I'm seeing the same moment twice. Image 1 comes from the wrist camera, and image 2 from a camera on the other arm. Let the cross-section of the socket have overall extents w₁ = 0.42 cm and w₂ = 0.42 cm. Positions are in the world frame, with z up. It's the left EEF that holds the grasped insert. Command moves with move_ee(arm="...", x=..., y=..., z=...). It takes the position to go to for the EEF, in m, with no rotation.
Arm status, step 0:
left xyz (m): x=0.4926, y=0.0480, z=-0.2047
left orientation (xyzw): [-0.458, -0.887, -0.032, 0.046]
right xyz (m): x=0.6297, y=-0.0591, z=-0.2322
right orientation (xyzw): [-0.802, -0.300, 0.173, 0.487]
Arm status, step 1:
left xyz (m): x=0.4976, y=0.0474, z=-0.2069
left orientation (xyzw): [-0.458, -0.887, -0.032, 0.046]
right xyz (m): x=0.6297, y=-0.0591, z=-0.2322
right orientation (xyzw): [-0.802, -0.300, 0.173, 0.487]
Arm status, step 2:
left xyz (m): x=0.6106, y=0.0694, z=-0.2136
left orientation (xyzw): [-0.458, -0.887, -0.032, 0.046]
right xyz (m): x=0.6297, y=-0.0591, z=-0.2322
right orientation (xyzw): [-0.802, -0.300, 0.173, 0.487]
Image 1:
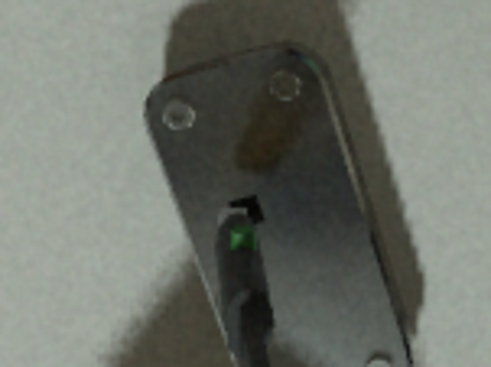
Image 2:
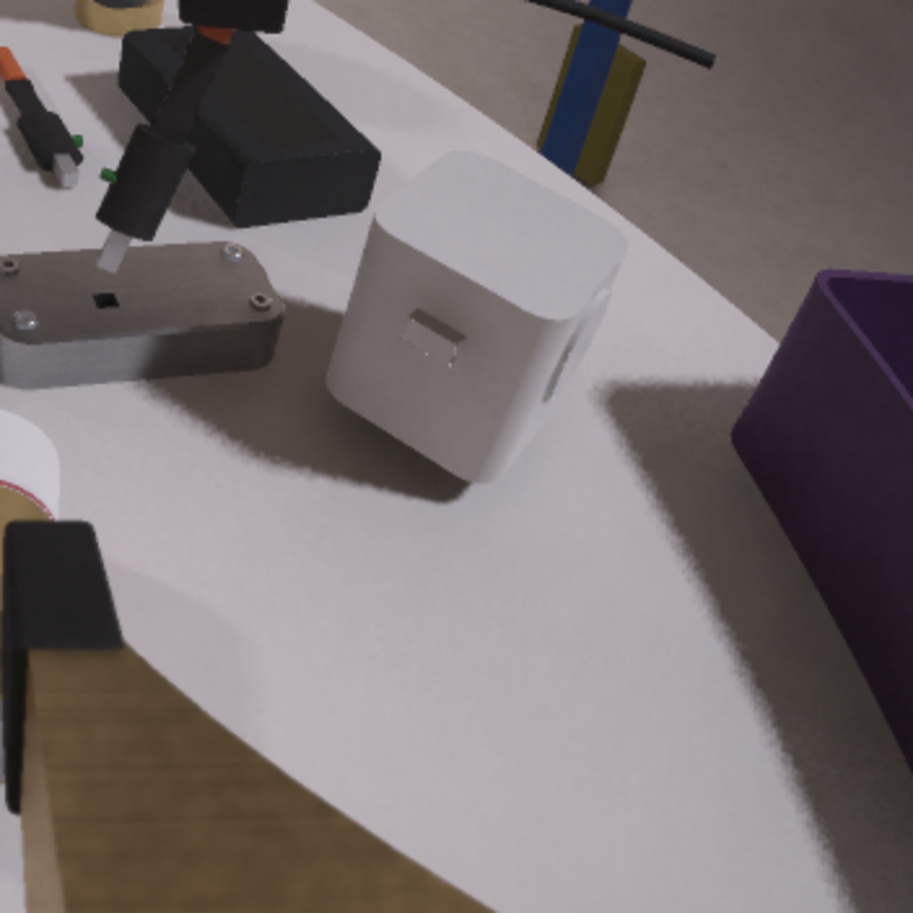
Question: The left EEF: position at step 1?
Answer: x=0.4976, y=0.0474, z=-0.2069
